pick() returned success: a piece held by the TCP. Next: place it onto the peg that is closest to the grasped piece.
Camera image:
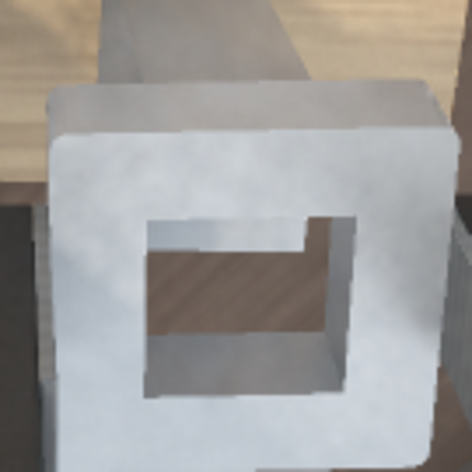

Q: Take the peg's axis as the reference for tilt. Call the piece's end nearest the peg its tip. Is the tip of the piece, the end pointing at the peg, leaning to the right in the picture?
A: Yes

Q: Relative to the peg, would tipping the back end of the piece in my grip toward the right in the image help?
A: Yes

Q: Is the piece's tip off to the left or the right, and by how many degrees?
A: The right, 2.5°

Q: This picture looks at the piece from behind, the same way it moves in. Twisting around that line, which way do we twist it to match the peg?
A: Clockwise.

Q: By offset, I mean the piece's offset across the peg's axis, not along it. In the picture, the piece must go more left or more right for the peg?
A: More right

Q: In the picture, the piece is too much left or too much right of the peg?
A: Too much left
